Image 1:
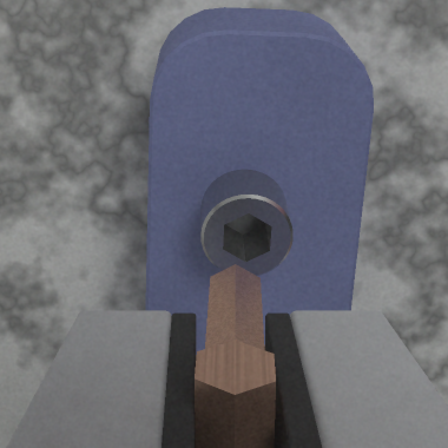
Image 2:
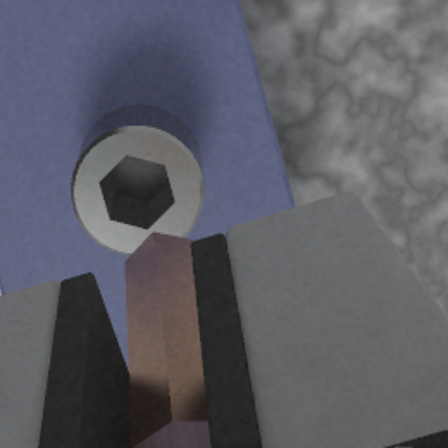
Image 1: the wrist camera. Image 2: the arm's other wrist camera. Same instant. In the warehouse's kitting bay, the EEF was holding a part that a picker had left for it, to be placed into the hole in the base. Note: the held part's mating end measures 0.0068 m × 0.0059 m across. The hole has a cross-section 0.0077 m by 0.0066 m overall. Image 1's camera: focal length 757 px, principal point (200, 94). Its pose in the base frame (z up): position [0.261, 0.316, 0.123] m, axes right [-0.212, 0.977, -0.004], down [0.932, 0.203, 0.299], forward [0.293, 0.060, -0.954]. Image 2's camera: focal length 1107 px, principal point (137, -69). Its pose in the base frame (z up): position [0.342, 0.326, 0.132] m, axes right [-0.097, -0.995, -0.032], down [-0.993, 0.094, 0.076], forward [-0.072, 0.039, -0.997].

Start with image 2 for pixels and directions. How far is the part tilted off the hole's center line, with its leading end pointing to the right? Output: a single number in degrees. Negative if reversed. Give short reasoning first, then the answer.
Leading end at (165, 267)
20 mm back along its center line: (181, 396)
If it were straight, that would be at (162, 385)
The difference has a component of 19.0 px to the right
At about 15.57 px/mm, that's 19.0 / 15.57 = 1.2 mm
Its back end leans asin(1.2 / 20) = 3° that way, so its leading end points to the left
=> -3

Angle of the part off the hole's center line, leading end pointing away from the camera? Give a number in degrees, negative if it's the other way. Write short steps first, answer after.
Leading end at (165, 267)
20 mm back along its center line: (181, 396)
If it were straight, that would be at (162, 385)
The difference has a component of 9.5 px further from the camera
At about 15.0 px/mm, that's 9.5 / 15.0 = 0.6 mm
Its back end leans asin(0.6 / 20) = 2° that way, so its leading end points nearer to the camera
=> -2

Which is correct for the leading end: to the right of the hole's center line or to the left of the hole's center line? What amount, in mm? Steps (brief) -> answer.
Leading end at (165, 267), hole at (137, 192)
Gap along the axis ≈ 16.3 mm
Pushed straight in, it lands at (166, 204)
Its miss has a component of 30.0 px to the right
Scale that way ≈ 10.32 px/mm
Offset = 30.0 / 10.32 = 2.9 mm
=> Right, 2.9 mm

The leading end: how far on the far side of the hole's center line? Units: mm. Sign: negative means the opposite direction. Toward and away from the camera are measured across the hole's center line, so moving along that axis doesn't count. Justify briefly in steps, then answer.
Image 2: leading end at (165, 267), hole at (137, 192)
Image 1: leading end at (235, 288), hole at (247, 237)
Let g be the gap along the axis, d the offset away from image 2's camera, and s the offset to the right in image 2
s ≈ 2.9 mm
In image 2 it looks 5.7 mm out along the axis: 0.3 g + 0.95 d - 0.04 s = 5.7
In image 1 it looks 5.8 mm out along the axis: 0.47 g - 0.78 d - 0.42 s = 5.8
Solving: g = 16.5 mm, d = 0.9 mm
=> 0.9

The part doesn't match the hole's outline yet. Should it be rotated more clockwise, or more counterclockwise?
It should be rotated more clockwise.

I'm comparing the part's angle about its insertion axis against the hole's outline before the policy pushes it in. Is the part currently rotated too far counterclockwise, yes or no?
Yes.
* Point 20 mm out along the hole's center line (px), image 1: (256, 321)
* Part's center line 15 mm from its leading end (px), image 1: (234, 363)
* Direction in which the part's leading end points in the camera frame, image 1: [0.05, -0.25, 0.97]
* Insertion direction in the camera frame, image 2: [0.03, -0.08, 1.00]
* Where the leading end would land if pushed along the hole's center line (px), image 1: (230, 225)
